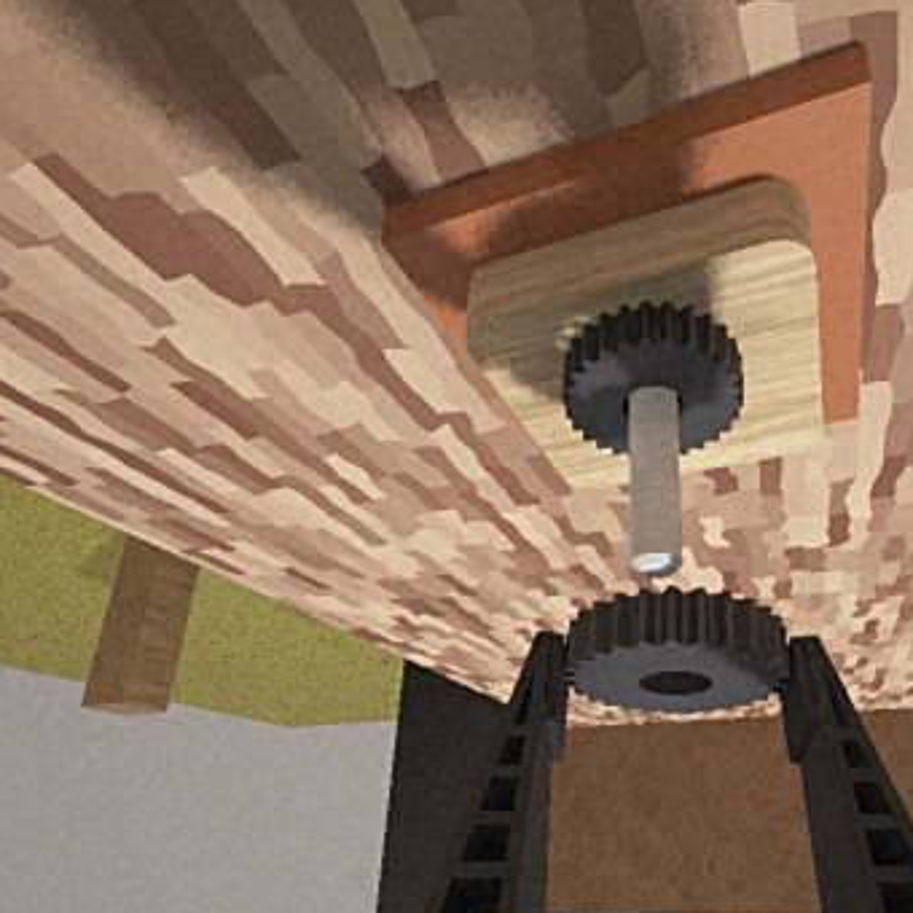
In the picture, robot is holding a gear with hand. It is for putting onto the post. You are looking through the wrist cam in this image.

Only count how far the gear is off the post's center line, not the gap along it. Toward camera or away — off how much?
5.9 mm toward the camera.
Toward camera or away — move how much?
5.9 mm away from the camera.
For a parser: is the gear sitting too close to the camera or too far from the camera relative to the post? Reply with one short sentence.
It is too close to the camera.
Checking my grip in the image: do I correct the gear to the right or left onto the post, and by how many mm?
Left, 3.9 mm
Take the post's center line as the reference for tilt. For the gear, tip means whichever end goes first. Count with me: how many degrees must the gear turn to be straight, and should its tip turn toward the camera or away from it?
4.9 degrees, toward the camera.
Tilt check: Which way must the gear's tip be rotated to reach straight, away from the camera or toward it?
The tip must be rotated 4.9° toward the camera.
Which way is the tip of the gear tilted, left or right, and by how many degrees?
Right, 1.7 degrees
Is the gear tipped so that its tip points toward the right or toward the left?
Its tip points toward the right.
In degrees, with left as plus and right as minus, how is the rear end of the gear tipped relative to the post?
+1.7°
